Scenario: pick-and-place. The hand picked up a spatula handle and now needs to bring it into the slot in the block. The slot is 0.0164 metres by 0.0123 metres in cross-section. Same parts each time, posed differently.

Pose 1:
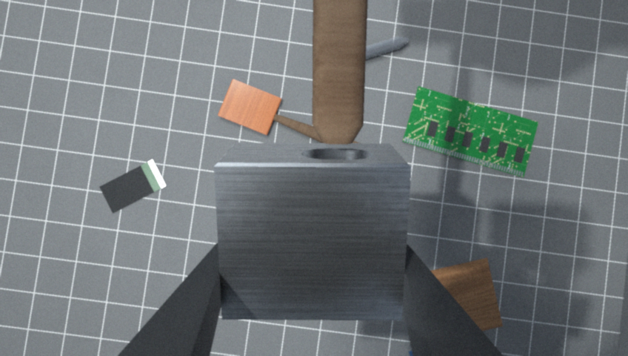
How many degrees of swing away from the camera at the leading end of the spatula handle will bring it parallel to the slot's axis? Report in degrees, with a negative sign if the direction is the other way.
0

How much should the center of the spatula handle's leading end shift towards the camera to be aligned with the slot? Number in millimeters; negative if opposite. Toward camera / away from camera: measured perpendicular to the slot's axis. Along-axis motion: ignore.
0

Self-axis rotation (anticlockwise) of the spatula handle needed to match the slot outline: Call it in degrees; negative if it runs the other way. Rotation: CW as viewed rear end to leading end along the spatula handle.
0

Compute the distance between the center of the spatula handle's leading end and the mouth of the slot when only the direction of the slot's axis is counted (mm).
3

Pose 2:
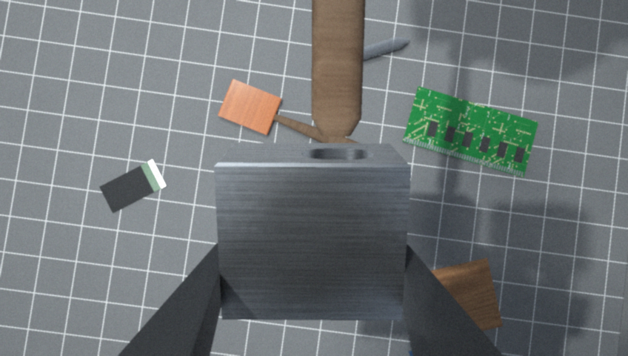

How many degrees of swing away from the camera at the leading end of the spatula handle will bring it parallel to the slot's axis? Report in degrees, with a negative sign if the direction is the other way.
0

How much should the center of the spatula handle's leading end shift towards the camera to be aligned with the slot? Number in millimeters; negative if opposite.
3

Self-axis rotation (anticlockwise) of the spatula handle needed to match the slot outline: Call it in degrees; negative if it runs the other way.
4

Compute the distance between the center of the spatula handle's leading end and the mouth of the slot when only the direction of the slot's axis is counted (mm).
4

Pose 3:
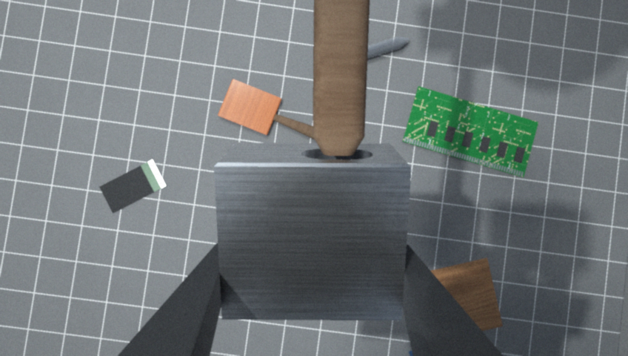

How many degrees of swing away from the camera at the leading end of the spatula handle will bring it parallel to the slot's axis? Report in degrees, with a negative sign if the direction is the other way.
0

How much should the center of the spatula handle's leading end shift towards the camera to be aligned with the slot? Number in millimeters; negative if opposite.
-2

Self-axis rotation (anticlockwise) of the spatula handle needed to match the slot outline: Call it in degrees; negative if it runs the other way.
0

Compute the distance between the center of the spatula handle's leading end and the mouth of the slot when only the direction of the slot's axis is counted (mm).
0

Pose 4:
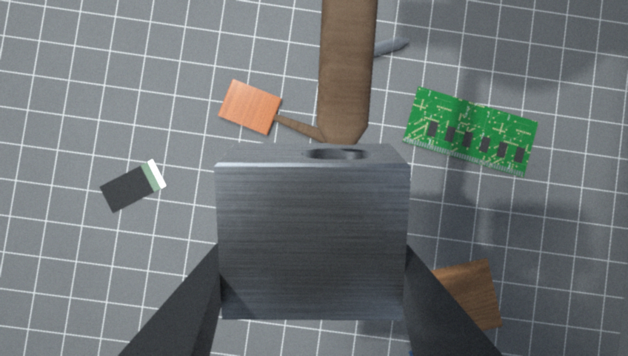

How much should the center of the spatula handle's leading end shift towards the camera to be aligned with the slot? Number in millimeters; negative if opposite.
-2

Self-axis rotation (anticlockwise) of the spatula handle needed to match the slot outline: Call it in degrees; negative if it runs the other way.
0

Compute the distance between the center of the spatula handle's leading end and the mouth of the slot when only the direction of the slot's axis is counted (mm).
3

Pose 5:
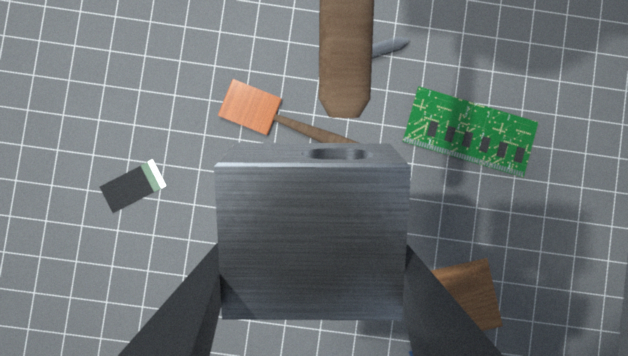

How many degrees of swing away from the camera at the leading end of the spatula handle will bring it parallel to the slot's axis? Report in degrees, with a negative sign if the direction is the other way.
0

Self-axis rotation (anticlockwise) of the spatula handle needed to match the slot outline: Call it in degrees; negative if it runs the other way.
0

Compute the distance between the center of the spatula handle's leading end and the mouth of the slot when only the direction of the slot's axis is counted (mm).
8

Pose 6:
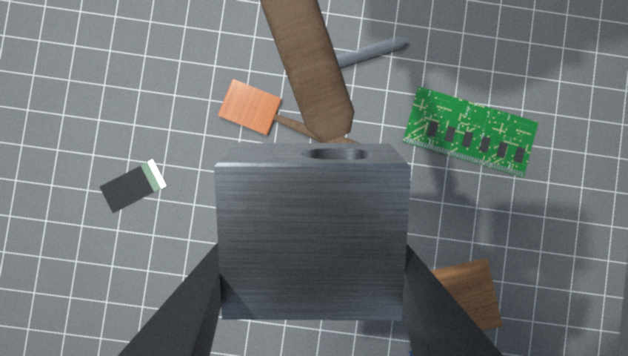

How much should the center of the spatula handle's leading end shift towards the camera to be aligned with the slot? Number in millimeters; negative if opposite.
0

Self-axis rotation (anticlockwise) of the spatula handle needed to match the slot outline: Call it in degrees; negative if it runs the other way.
2

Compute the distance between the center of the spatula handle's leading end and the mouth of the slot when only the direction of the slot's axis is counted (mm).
4

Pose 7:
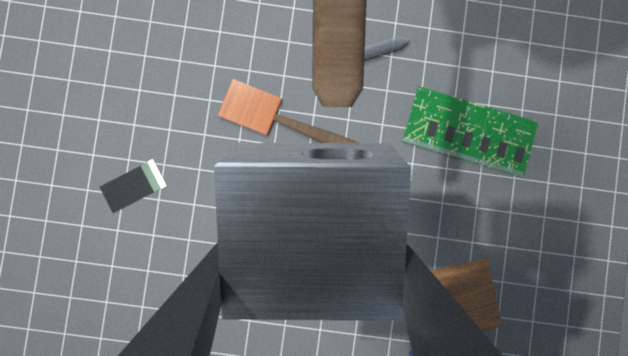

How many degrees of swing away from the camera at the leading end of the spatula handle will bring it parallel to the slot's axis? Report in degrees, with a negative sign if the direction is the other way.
0

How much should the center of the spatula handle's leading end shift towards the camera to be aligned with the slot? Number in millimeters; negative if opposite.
2

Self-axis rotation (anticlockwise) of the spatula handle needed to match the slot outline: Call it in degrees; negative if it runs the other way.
0

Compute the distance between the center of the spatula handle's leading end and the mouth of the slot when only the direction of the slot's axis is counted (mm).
11
